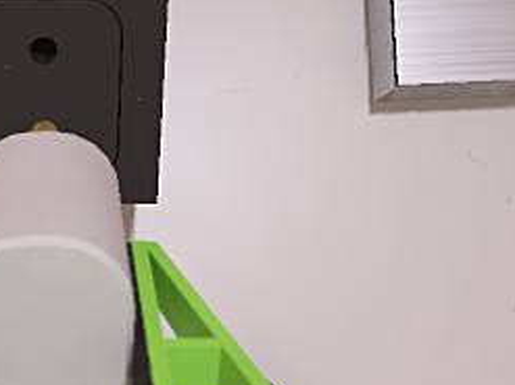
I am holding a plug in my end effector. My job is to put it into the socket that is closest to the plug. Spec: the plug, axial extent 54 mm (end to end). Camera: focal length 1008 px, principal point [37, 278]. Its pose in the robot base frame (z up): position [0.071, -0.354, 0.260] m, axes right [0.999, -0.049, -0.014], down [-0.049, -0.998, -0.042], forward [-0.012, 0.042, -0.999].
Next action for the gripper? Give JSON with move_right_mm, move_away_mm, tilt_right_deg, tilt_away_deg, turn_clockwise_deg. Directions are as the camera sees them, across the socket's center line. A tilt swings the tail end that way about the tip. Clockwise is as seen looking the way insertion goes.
{"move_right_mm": -0.4, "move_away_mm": -0.4, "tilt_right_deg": 0, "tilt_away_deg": 0, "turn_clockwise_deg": 0}
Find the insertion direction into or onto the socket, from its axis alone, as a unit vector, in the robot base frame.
[0.02, 0.53, -0.85]
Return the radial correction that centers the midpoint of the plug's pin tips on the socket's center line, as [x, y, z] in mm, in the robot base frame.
[-0.4, 0.4, 0.2]
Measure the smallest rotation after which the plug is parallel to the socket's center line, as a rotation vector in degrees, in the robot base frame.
[0, 0, 0]
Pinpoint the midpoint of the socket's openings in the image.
[43, 95]
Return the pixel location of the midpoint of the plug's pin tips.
[44, 182]
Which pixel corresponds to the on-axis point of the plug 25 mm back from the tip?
[43, 250]
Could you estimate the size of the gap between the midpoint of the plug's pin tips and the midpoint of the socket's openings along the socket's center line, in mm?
44.2
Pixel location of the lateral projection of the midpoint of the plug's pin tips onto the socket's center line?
[42, 180]
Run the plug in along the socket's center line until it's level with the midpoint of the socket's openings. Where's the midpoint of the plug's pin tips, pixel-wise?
[45, 96]
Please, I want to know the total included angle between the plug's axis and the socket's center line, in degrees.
0.2
